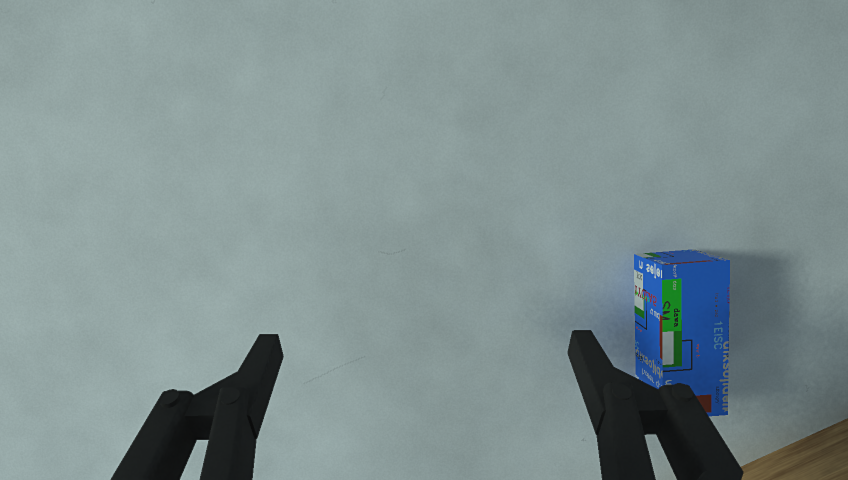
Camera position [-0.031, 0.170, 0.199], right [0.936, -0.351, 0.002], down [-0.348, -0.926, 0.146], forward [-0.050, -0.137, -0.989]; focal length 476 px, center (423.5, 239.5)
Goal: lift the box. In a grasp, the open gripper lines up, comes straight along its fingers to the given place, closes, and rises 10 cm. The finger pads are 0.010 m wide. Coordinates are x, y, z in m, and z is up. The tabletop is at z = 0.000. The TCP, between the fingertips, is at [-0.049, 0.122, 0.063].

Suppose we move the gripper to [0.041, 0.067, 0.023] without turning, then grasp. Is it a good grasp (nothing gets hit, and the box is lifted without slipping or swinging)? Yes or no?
Yes

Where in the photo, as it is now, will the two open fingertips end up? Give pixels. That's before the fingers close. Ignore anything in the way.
[580, 356] and [802, 353]

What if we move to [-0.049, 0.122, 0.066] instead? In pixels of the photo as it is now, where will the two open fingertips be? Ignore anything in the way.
[278, 348] and [571, 345]

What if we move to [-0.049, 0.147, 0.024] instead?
[285, 246] and [516, 243]

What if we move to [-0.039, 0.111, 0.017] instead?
[348, 319] and [564, 316]

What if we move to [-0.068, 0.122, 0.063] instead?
[222, 367] and [508, 363]
